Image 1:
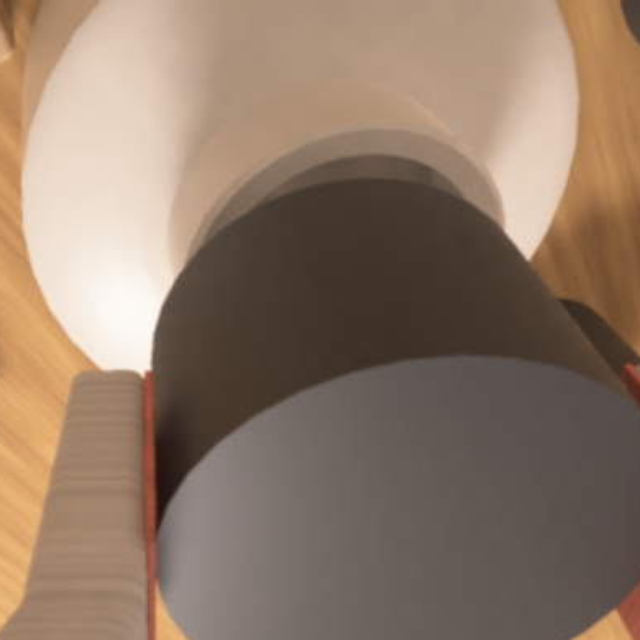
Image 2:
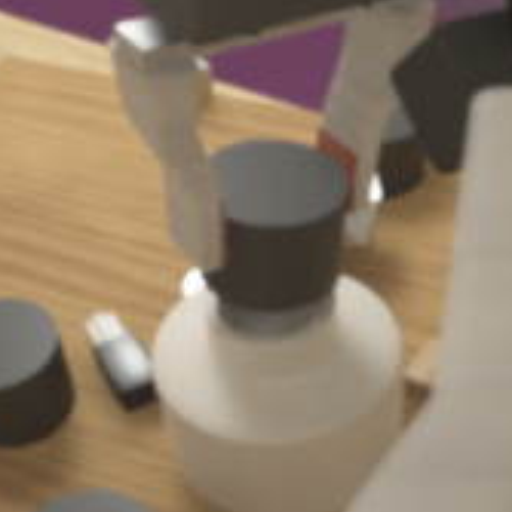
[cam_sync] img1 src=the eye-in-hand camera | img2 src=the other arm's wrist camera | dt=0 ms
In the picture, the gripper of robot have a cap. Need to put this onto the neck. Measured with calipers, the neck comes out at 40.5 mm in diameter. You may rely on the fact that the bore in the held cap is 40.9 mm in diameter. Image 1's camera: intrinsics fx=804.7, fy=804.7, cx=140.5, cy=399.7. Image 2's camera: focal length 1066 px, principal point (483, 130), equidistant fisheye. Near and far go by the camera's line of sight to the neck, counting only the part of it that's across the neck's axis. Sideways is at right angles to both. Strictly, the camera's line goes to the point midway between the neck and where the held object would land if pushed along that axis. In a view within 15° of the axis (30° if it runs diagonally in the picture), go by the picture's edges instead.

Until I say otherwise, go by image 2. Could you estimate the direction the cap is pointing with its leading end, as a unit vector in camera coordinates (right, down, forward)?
[-0.14, 0.85, 0.50]
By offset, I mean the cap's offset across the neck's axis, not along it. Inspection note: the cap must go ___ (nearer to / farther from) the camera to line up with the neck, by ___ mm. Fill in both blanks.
Nearer to, 4.7 mm
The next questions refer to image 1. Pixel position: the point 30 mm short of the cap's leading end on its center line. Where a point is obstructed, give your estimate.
(403, 555)
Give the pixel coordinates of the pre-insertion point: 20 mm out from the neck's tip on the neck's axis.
(402, 385)
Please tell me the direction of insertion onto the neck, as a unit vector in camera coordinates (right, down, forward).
[-0.11, -0.63, 0.77]
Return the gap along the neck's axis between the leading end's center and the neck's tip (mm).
9.4 mm
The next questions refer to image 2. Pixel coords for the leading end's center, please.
(269, 265)
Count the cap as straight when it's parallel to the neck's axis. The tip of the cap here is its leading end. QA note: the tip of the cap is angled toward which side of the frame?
Left
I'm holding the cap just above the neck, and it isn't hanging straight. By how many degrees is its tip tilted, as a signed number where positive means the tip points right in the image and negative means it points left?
-6°
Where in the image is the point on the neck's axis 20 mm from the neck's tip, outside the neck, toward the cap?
(264, 248)
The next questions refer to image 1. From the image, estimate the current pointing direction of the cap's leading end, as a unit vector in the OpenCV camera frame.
[0.00, -0.63, 0.78]
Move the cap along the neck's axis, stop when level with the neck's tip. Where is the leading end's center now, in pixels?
(315, 310)
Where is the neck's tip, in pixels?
(344, 284)
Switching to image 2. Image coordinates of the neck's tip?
(270, 299)
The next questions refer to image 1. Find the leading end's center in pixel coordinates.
(337, 355)
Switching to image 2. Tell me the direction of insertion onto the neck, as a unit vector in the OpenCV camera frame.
[-0.04, 0.83, 0.56]
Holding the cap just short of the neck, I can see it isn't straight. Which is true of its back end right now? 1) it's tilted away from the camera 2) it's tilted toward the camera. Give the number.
1
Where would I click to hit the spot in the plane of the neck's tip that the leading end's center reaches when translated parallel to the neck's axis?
(272, 288)
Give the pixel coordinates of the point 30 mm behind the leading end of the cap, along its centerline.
(271, 181)
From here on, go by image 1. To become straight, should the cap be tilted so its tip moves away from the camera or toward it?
It should be tilted so its tip moves toward the camera.
